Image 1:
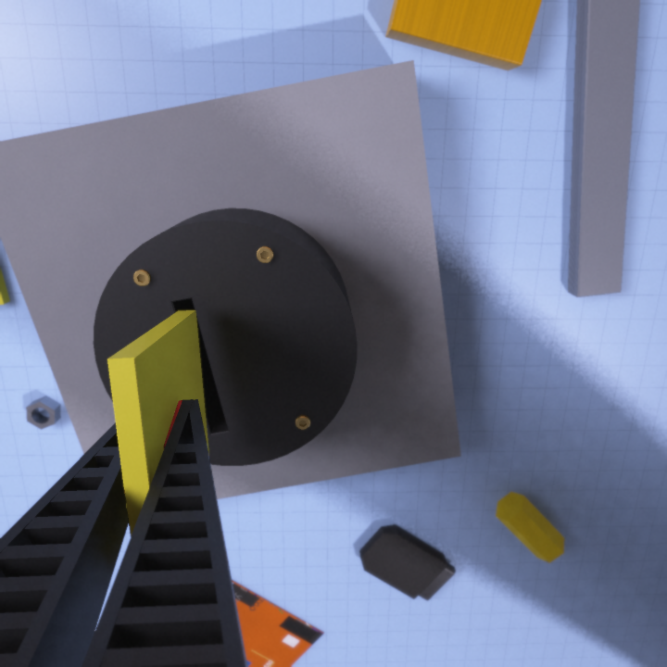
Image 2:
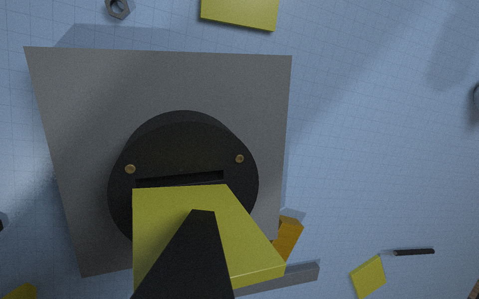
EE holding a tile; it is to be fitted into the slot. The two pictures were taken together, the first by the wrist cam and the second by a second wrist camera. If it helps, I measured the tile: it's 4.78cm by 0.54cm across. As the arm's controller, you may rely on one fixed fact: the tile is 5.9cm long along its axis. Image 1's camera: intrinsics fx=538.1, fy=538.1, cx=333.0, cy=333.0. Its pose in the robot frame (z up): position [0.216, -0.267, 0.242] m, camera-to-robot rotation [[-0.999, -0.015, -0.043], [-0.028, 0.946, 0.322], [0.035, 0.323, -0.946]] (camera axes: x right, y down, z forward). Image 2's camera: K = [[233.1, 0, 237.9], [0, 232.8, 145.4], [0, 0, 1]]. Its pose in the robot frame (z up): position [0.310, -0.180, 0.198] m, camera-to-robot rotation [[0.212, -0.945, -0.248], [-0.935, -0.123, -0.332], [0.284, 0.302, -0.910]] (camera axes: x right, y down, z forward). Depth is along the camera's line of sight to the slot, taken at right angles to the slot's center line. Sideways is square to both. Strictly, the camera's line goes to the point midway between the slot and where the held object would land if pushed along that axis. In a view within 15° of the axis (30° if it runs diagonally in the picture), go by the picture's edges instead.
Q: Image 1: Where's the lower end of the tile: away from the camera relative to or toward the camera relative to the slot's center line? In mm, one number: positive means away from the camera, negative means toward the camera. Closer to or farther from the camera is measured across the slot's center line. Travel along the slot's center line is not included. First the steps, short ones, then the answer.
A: Image 1: leading end at (194, 385), slot at (201, 369)
Image 2: leading end at (182, 190), slot at (181, 179)
Let g be the gap along the axis, d the offset away from image 1's camera, and s the offset to the right in image 1
s ≈ 0.3 mm
In image 1 it looks 5.5 mm out along the axis: 0.43 g + 0.9 d = 5.5
In image 2 it looks 5.6 mm out along the axis: 0.44 g - 0.61 d + 0.66 s = 5.6
Solving: g = 12.5 mm, d = 0.1 mm
Answer: 0.1
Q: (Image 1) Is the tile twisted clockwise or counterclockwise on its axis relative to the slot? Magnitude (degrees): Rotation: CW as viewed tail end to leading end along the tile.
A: Clockwise, 8 deg
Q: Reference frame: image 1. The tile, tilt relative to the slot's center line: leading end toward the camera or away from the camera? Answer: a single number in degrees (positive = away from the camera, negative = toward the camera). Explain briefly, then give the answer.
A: Leading end at (194, 385)
50 mm back along its center line: (148, 452)
If it were straight, that would be at (147, 477)
The difference has a component of 22.5 px toward the camera
At about 3.86 px/mm, that's 22.5 / 3.86 = 5.8 mm
Its tail end leans asin(5.8 / 50) = 7° that way, so its leading end points away from the camera
Answer: 7
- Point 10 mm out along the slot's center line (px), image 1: (195, 381)
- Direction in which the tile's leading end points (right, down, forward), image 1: [-0.05, -0.20, 0.98]
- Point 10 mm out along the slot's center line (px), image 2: (182, 188)
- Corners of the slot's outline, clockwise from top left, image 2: (134, 179), (223, 170), (223, 179), (136, 190)
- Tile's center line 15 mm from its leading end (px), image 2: (188, 206)
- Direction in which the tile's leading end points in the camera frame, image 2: [-0.40, -0.32, 0.86]
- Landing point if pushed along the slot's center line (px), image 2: (181, 180)
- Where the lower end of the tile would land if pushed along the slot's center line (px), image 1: (202, 370)
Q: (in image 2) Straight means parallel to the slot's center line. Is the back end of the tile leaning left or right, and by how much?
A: Right, 7°
